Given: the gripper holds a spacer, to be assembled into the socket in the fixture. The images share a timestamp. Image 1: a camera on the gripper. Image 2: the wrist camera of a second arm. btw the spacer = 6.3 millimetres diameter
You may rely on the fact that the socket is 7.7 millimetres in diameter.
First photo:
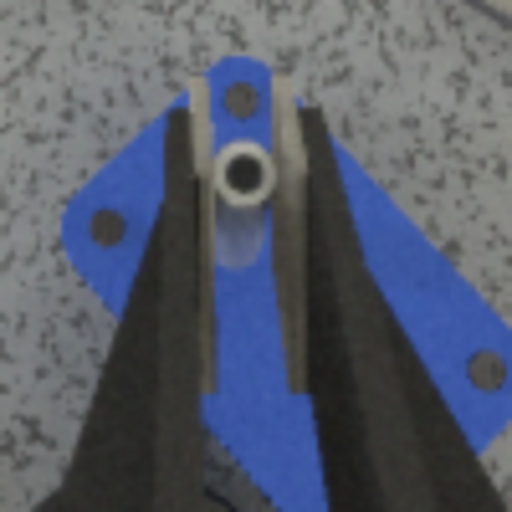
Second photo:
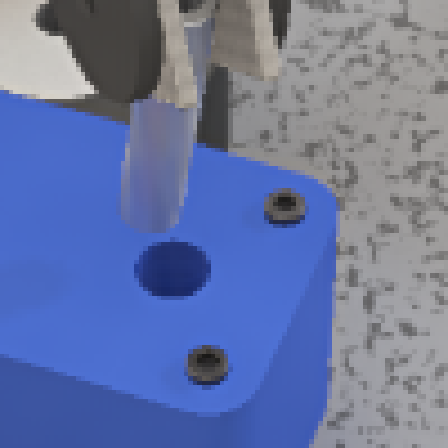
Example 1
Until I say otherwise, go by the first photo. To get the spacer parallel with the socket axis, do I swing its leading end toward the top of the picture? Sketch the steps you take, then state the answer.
Leading end at [234, 240]
30 mm back along its center line: [243, 178]
If it were straight, that would be at [265, 226]
The difference has a component of 48.9 px toward the top of the picture
At about 11.03 px/mm, that's 48.9 / 11.03 = 4.4 mm
Its rear end leans asin(4.4 / 30) = 8° that way, so its leading end points toward the bottom of the picture
=> Yes
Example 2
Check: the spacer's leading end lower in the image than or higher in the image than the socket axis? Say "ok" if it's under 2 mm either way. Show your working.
Leading end at [234, 240], socket at [222, 212]
Gap along the axis ≈ 6.3 mm
Pushed straight in, it lands at [228, 242]
Its miss has a component of 30.1 px toward the bottom of the picture
Scale that way ≈ 8.89 px/mm
Offset = 30.1 / 8.89 = 3.4 mm
=> Lower
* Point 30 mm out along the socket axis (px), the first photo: [249, 194]
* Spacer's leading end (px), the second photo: [149, 207]
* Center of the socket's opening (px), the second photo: [172, 269]
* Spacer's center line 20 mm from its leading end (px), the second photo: [170, 80]
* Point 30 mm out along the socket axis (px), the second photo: [166, 54]
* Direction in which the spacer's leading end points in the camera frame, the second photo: [-0.10, 0.47, 0.88]
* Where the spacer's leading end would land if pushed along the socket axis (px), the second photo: [151, 249]
